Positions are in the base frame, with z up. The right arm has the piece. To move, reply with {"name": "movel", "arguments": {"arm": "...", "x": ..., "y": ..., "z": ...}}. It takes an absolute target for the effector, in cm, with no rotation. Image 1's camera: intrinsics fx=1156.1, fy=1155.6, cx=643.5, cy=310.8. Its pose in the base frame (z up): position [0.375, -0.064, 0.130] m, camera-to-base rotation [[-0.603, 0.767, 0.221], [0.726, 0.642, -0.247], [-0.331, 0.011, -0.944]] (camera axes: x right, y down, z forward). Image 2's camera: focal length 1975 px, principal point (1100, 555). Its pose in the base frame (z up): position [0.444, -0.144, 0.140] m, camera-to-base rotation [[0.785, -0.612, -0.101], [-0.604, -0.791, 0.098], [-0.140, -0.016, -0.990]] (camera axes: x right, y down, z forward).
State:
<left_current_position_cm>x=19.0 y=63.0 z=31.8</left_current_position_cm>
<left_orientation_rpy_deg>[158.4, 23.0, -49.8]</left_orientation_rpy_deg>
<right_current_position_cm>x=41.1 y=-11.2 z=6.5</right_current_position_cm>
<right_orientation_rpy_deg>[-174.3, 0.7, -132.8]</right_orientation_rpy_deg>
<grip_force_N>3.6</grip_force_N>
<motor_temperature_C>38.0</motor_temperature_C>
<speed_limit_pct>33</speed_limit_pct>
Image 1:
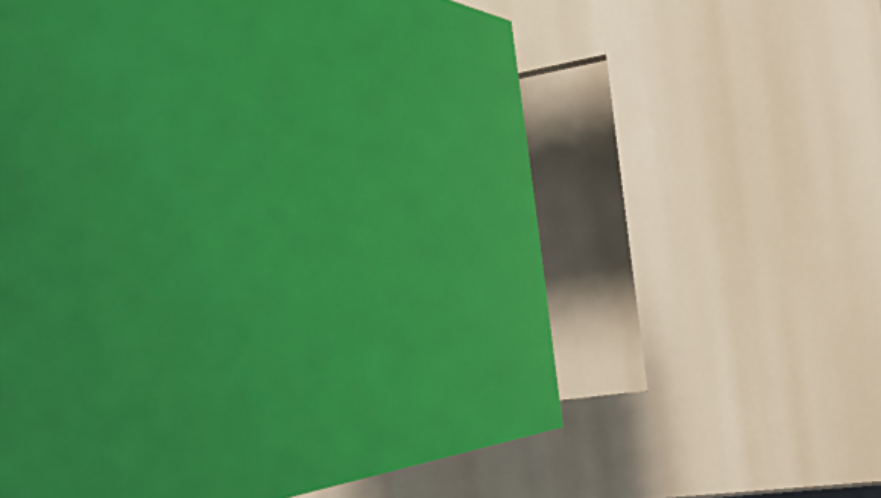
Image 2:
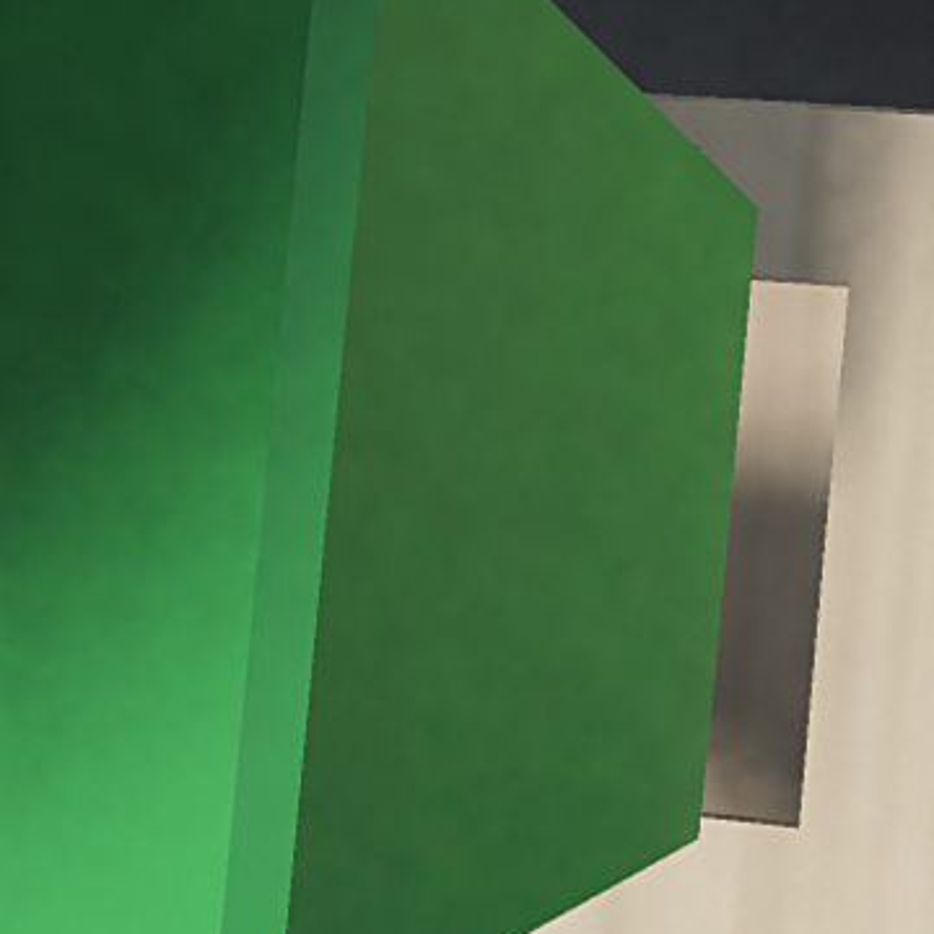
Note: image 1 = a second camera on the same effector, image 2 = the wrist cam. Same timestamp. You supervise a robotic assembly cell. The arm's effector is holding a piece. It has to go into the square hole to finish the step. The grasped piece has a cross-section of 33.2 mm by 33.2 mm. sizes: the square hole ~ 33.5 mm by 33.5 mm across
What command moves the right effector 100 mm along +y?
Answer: {"name": "movel", "arguments": {"arm": "right", "x": 41.1, "y": -1.2, "z": 6.5}}
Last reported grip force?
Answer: 3.6 N
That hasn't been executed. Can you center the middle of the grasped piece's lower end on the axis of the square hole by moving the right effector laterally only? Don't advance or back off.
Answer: {"name": "movel", "arguments": {"arm": "right", "x": 41.0, "y": -11.3, "z": 6.5}}
